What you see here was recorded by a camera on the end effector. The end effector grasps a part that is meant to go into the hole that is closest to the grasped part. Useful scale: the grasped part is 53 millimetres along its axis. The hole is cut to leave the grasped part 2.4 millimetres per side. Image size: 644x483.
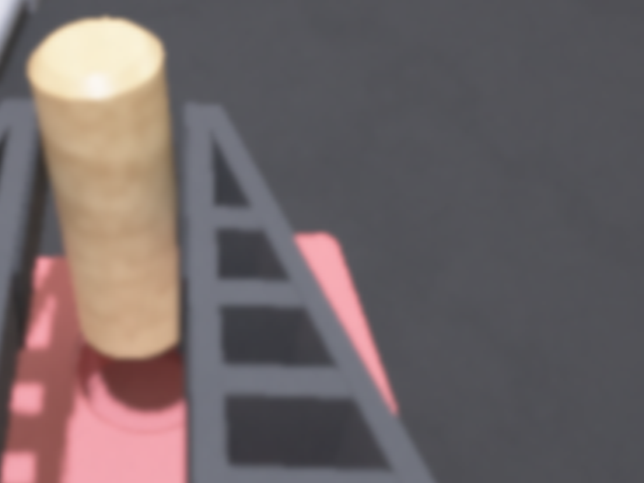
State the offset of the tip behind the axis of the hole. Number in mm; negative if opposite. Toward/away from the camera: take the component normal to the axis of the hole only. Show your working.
Tip at x=136, y=320, hole at x=145, y=362
Gap along the axis ≈ 8.9 mm
Pushed straight in, it lands at x=136, y=351
Its miss has a component of 10.2 px away from the viewer
Scale that way ≈ 5.29 px/mm
Offset = 10.2 / 5.29 = 1.9 mm
So: 1.9
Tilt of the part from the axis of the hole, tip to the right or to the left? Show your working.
Tip at x=136, y=320
50 mm back along its center line: x=96, y=66
If it were straight, that would be at x=141, y=93
The difference has a component of 46.9 px to the left
At about 7.55 px/mm, that's 46.9 / 7.55 = 6.2 mm
Its back end leans asin(6.2 / 50) = 7° that way, so its tip points to the right
So: Right
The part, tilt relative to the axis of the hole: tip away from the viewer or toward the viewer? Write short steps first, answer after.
If it were straight, the part would be seen about 34° from end-on
It's seen about 42° from end-on
Its back end leans 42 - 34 = 8° away from the viewer, so its tip points toward the viewer
So: Toward
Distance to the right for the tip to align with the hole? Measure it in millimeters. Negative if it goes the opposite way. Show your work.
Tip at x=136, y=320, hole at x=145, y=362
Gap along the axis ≈ 8.9 mm
Pushed straight in, it lands at x=136, y=351
Its miss has a component of 9.7 px to the left
Scale that way ≈ 5.93 px/mm
Offset = 9.7 / 5.93 = 1.6 mm
So: 1.6
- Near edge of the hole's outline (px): x=144, y=427
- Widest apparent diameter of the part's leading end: 86 px
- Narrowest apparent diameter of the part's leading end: 66 px
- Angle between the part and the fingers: 97°
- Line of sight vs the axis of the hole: 32°
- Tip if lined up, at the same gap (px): x=146, y=331
